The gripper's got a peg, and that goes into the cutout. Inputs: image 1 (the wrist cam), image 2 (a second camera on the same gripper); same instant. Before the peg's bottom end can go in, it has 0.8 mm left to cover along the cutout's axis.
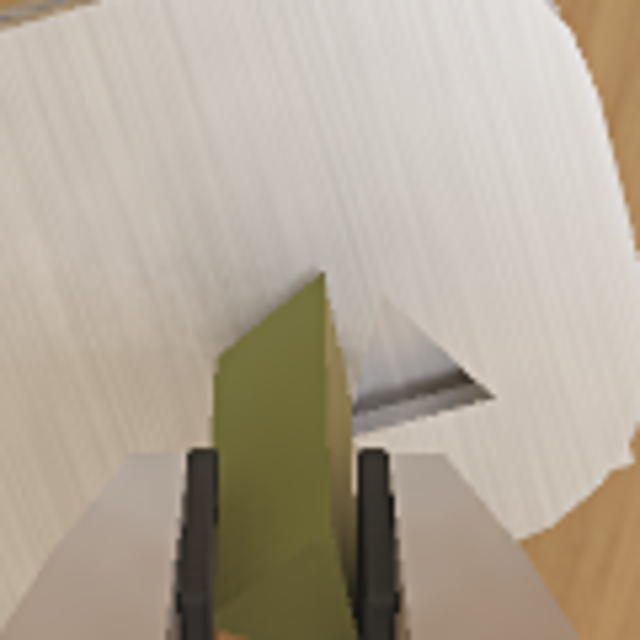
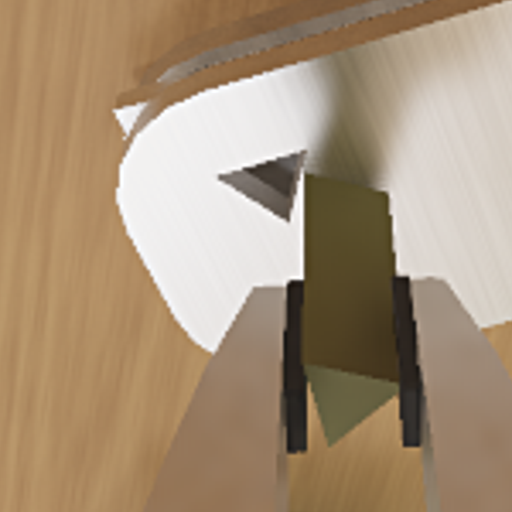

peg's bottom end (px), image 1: [296, 342]
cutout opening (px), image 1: [407, 377]
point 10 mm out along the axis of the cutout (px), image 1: [412, 428]
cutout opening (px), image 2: [270, 183]
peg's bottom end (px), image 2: [339, 203]
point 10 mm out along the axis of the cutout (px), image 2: [269, 247]
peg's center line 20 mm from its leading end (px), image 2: [343, 316]
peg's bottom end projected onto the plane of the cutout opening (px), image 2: [339, 198]
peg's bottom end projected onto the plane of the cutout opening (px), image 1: [296, 338]
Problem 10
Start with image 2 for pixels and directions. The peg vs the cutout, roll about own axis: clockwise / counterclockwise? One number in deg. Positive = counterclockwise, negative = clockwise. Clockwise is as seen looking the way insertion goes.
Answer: -35
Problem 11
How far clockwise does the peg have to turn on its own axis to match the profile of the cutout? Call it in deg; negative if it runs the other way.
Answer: -35
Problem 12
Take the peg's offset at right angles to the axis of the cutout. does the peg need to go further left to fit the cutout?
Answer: yes
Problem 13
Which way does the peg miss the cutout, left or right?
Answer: right
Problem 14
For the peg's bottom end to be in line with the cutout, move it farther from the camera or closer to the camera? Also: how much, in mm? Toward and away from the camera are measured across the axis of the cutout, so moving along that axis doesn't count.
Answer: 3 mm closer
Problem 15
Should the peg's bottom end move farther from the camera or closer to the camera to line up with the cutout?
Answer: closer
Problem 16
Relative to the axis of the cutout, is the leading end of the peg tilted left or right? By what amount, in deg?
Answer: 1 degree right
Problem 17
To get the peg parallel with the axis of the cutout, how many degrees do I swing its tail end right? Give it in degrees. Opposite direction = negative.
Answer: +1
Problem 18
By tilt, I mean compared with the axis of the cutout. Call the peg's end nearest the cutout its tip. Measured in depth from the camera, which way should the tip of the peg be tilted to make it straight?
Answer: Toward the camera
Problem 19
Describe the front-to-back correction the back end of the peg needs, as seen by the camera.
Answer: Leaning away from the camera
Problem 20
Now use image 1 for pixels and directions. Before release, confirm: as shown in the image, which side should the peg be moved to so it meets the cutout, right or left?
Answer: Right
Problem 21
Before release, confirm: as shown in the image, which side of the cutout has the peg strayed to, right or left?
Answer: Left
